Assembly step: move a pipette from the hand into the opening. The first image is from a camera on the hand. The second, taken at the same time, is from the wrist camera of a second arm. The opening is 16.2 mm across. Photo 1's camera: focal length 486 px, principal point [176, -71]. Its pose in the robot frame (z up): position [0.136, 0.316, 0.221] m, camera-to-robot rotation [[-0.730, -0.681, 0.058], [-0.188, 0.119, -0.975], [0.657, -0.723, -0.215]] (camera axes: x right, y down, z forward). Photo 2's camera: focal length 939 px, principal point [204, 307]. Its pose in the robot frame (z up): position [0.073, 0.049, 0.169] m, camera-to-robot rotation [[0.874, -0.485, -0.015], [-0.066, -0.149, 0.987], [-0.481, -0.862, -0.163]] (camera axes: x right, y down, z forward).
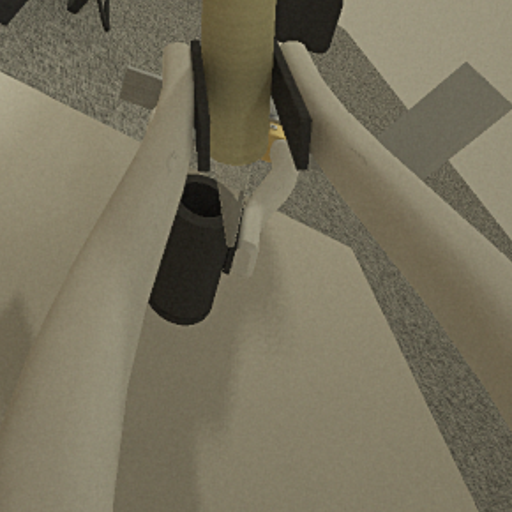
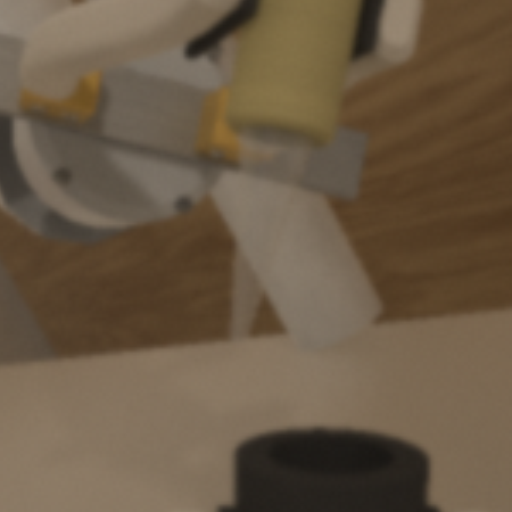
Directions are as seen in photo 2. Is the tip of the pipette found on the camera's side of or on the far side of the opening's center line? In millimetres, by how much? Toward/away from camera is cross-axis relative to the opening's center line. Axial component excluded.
25.0 mm to the far side
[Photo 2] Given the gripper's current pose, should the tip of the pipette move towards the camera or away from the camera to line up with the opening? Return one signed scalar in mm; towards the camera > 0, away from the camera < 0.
25.0
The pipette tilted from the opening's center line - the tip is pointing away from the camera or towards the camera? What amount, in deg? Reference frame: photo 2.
10° towards
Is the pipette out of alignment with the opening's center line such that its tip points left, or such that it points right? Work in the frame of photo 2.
Left
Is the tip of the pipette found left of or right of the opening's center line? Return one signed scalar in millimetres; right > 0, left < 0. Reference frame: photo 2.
-13.3
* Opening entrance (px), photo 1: [202, 199]
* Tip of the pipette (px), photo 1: [230, 243]
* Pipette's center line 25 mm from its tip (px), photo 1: [232, 169]
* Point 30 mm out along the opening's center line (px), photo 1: [223, 119]
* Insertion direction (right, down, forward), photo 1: [-0.22, 0.96, 0.16]
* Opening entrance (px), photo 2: [330, 454]
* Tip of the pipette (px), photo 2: [237, 343]
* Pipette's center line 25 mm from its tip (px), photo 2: [267, 185]
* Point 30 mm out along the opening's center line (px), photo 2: [335, 221]
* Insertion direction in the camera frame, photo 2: [0.00, 0.99, 0.15]
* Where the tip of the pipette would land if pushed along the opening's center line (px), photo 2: [236, 403]
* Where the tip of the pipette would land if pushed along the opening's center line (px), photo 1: [222, 272]
